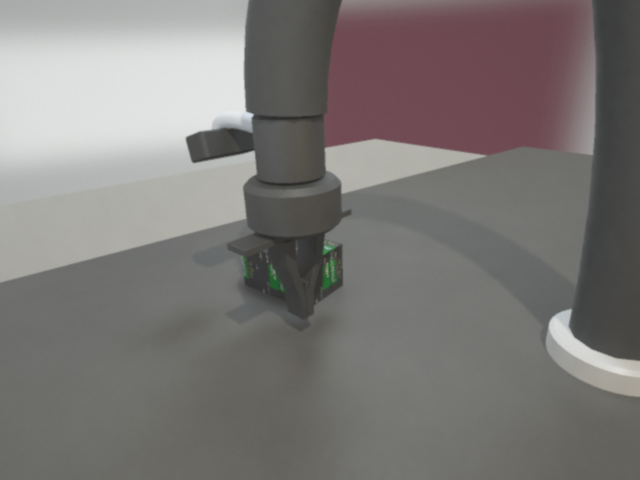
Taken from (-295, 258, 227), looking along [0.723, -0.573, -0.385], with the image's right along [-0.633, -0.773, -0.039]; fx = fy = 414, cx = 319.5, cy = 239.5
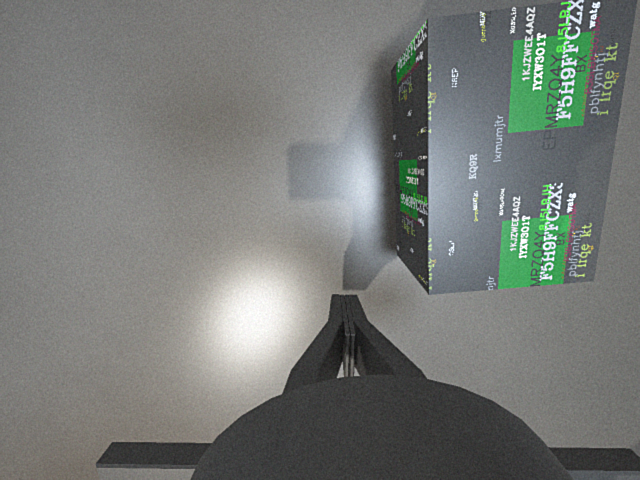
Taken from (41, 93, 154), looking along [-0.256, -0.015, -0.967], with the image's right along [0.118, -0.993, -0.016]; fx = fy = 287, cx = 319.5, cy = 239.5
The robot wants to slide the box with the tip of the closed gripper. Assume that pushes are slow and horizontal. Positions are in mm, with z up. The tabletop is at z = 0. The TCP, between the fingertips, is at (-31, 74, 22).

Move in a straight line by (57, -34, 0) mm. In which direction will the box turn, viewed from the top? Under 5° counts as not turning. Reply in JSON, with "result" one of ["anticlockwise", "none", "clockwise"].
{"result": "anticlockwise"}

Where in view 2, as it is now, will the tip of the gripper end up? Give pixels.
(433, 212)

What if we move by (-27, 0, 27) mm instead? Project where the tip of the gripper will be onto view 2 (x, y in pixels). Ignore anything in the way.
(339, 397)
